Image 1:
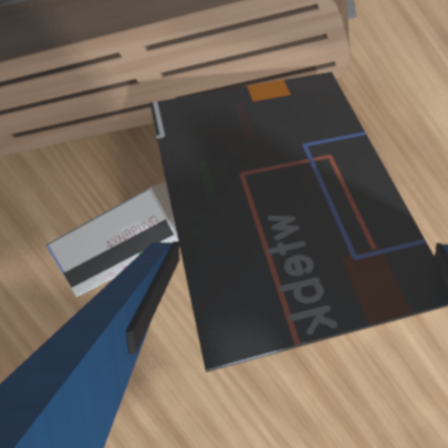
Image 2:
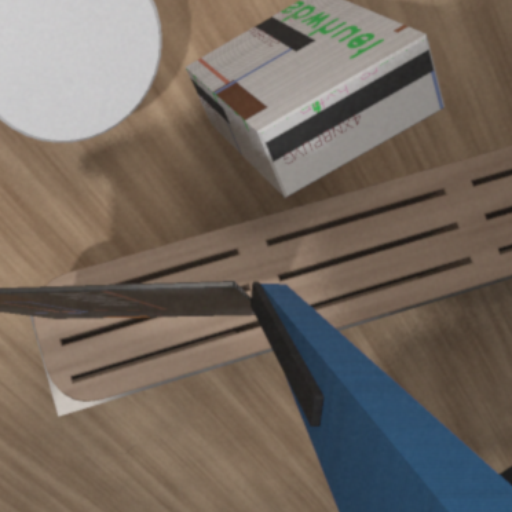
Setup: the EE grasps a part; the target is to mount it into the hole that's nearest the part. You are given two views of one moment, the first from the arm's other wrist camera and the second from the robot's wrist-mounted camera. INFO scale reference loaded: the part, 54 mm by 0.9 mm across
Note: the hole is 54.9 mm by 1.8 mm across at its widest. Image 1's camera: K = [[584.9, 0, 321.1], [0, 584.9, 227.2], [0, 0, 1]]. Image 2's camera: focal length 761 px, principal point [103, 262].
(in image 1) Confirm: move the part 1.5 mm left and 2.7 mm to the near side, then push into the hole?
No. That move goes the wrong way. Swing the part's tail end 16 degrees left and 7 degrees to the far side, pivoting on its tip. Roll it 17 degrees counterclockwise, as seen from its tail end. Move the part 1.5 mm left and 2.7 mm to the far side. Then push it straight in.
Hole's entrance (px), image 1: [241, 56]
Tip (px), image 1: [243, 87]
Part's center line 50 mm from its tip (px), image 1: [290, 209]
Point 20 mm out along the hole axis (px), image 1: [236, 99]
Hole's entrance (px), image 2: [156, 314]
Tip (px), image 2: [156, 315]
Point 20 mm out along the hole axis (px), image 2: [165, 304]
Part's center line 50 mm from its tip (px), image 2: [107, 303]
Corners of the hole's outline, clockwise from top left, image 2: [62, 338], [247, 284], [249, 290], [64, 344]
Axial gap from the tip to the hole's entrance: 17.2 mm
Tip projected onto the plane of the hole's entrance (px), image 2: [149, 322]
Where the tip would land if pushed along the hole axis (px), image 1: [247, 50]
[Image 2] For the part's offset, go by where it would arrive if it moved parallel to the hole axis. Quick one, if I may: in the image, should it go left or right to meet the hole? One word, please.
right
